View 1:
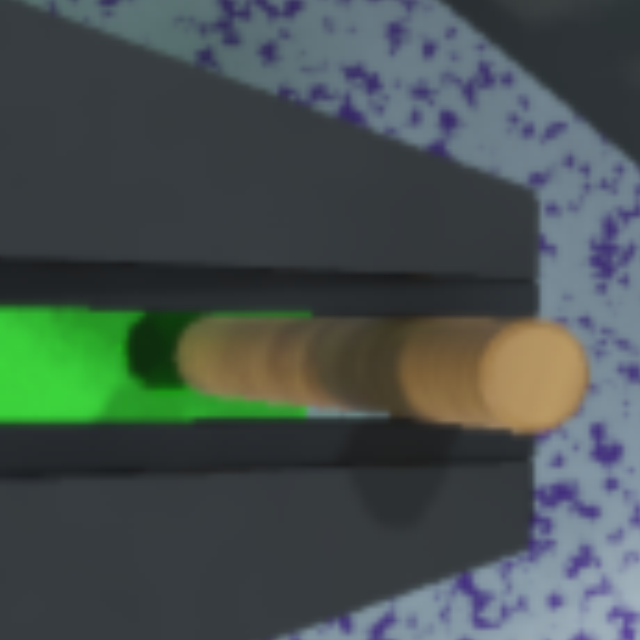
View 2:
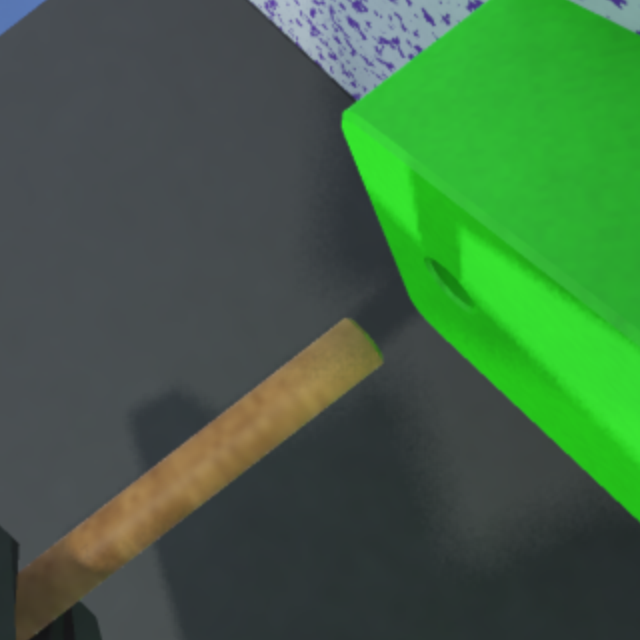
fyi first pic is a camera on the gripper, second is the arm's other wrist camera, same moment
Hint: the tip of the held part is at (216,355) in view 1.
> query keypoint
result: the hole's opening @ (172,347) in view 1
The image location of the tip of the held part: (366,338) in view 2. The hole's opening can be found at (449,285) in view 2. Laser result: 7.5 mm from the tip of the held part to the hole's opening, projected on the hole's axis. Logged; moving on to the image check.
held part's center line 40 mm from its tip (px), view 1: (456,370)
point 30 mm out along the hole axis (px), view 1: (323,355)
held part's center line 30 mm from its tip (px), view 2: (59,577)
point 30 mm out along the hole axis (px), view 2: (140,525)
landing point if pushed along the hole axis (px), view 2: (443,278)
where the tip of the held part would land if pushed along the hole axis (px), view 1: (183,354)

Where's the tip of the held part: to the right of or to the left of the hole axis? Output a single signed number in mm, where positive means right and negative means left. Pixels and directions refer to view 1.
0.6

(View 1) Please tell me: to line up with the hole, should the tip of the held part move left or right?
left

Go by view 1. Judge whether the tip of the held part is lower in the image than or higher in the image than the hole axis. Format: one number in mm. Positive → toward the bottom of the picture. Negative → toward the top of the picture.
0.4

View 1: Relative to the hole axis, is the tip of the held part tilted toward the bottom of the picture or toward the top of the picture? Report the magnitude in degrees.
0°

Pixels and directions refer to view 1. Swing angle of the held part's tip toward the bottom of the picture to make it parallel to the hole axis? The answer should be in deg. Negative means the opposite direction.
0

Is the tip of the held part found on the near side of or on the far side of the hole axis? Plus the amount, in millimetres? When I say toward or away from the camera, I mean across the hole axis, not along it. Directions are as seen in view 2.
far side, 0.2 mm
